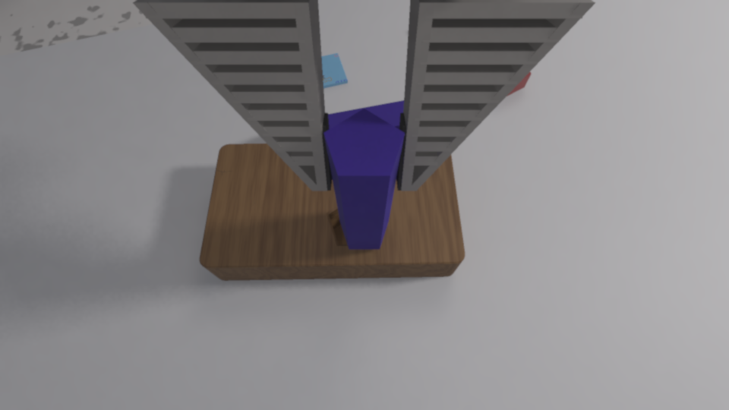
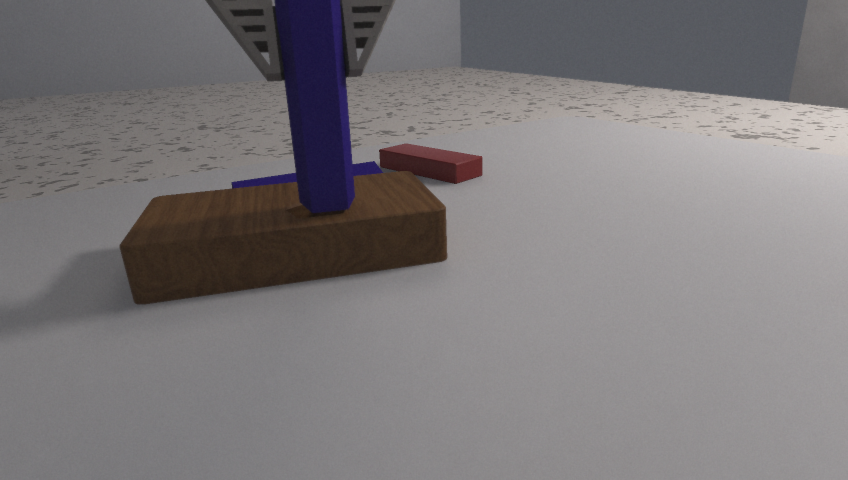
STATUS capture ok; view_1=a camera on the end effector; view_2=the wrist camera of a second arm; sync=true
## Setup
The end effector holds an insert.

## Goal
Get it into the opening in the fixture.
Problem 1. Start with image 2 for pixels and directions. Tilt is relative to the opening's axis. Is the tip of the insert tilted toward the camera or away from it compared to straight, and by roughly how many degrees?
Away from the camera, 5°
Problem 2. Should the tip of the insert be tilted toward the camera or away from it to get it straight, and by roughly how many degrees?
Toward the camera, 5°
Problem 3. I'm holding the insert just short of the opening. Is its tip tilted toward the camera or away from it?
Away from the camera.
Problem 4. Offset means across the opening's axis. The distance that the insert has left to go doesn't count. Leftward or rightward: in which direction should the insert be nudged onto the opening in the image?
Leftward
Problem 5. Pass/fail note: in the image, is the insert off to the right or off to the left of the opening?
Off to the right
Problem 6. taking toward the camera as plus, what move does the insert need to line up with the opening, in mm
-4.7 mm
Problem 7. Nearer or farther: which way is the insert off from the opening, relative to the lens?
Nearer
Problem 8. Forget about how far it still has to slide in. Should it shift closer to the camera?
No
